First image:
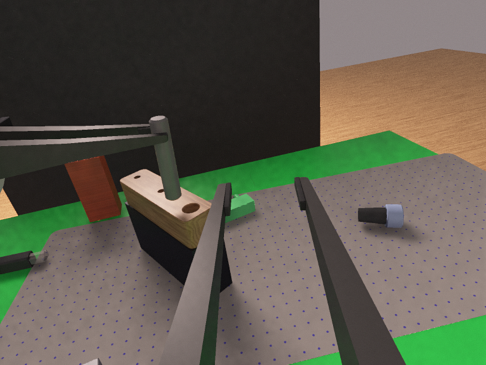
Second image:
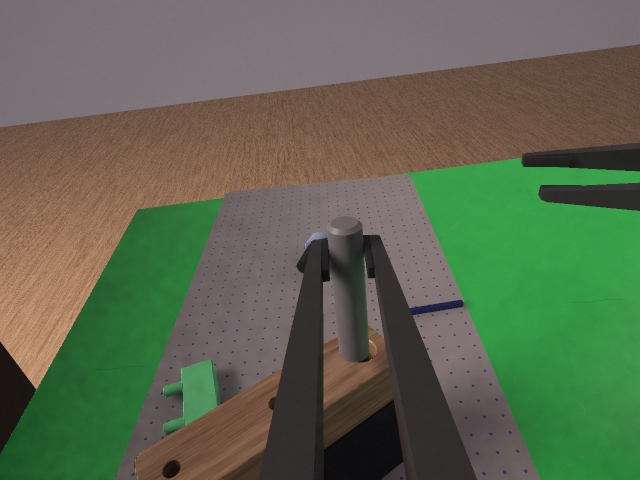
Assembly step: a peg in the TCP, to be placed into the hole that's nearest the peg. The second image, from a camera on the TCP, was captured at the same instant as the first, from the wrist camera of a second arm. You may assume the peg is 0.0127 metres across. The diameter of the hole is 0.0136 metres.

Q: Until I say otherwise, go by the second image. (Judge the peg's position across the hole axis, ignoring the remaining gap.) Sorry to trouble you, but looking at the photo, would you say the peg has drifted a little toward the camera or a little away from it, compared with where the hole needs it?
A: toward

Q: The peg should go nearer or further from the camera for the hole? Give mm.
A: Further, 11.2 mm.

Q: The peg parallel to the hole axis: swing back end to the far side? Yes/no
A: No
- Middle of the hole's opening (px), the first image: (190, 208)
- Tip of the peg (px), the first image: (173, 197)
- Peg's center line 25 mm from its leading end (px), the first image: (168, 168)
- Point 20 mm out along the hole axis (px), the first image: (185, 186)
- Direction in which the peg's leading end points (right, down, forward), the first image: [0.07, 0.87, 0.49]
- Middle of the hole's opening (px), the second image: (360, 350)
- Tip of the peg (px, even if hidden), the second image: (354, 353)
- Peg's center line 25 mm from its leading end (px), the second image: (351, 308)
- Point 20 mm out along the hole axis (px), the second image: (358, 318)
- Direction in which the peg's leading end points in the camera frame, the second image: [0.10, 0.86, 0.51]
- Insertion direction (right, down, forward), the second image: [0.10, 0.83, 0.55]
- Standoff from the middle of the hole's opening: 0.0107 m
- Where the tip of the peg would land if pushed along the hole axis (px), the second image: (356, 370)
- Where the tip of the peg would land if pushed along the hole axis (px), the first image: (176, 208)
